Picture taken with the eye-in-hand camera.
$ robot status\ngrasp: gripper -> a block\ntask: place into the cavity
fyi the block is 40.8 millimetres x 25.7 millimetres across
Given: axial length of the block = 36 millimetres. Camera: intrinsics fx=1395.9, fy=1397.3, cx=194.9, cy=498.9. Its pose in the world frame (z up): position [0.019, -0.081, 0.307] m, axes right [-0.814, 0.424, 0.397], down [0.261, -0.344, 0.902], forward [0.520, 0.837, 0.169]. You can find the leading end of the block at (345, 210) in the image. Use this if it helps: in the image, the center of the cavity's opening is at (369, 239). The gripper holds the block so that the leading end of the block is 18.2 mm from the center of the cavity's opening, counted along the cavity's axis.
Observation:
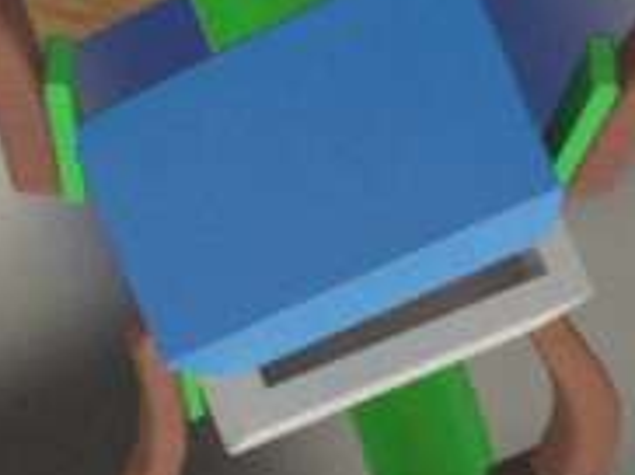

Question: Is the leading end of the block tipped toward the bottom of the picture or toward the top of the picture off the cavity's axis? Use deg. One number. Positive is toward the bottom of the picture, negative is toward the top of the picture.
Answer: -8

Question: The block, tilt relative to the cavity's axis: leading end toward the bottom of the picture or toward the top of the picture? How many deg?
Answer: 8 degrees up

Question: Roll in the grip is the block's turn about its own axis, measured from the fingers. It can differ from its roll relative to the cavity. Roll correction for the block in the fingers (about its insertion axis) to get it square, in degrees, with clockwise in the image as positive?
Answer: 23°

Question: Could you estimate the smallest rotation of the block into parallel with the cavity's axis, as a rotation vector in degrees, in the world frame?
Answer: [2, 3, -18]

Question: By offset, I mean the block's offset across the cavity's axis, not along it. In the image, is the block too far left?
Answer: Yes

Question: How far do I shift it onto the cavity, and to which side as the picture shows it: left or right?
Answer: 6.7 mm to the right

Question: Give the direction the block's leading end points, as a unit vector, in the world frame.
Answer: [0.32, 0.93, 0.20]

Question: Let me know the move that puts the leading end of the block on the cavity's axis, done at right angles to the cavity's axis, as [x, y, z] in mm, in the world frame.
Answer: [-5.5, 3.8, 1.4]

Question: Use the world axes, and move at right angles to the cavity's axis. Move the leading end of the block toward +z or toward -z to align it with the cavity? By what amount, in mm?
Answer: 1.4 mm +z

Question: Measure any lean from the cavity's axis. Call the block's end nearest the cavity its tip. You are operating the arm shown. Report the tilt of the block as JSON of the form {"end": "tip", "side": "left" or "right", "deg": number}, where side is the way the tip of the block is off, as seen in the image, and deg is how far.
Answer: {"end": "tip", "side": "right", "deg": 17}
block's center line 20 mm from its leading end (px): (324, 183)
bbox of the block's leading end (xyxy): [151, 34, 550, 378]
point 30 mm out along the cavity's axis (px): (424, 169)
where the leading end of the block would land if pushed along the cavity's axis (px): (320, 249)
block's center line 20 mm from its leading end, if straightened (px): (380, 157)
